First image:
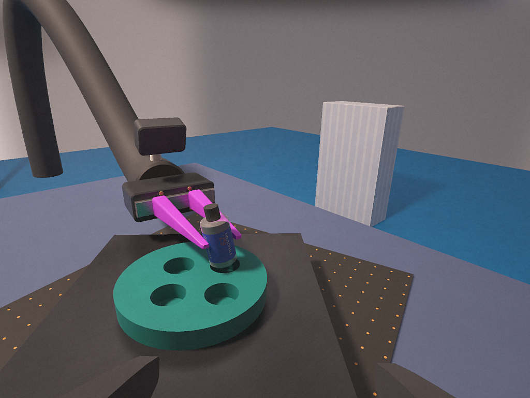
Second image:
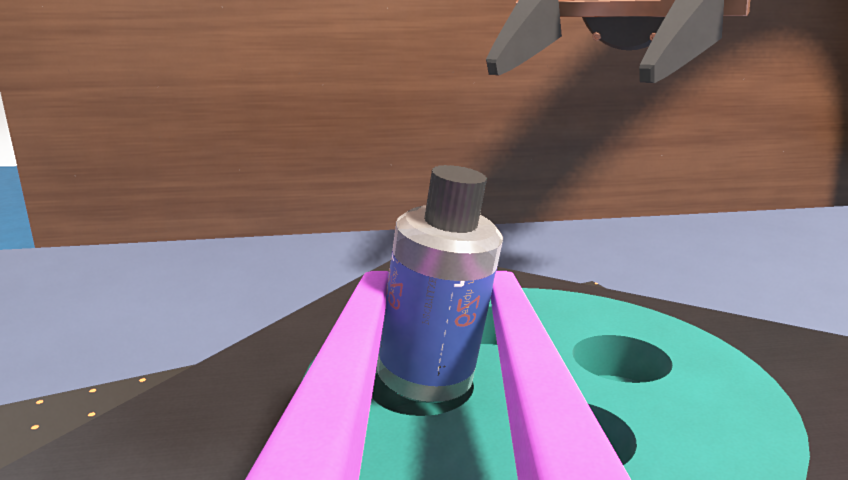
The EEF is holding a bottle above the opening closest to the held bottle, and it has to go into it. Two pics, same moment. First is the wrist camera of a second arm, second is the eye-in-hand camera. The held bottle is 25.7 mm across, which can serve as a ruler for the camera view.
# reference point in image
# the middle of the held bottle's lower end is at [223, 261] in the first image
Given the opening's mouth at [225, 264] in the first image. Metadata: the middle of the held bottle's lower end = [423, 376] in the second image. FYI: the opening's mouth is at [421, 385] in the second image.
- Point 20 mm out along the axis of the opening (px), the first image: [224, 245]
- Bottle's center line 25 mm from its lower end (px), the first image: [218, 238]
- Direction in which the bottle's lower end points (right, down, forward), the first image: [0.15, 0.92, 0.37]
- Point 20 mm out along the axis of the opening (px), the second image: [421, 318]
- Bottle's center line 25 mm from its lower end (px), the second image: [438, 294]
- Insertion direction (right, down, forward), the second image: [0.00, 0.94, 0.33]
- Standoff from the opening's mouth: 3.1 mm
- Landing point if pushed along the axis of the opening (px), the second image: [424, 387]
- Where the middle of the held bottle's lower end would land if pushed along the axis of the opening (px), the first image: [223, 264]
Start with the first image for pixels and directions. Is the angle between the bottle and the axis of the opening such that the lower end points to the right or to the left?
Right
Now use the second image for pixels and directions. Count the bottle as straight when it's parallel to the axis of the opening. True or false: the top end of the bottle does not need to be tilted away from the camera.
False
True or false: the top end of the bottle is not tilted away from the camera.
True
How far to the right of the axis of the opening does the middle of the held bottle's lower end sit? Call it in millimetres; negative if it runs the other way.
0.7
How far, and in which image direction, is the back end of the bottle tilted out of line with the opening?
9° to the right
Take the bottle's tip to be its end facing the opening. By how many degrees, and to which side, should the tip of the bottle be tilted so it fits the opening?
9° to the right
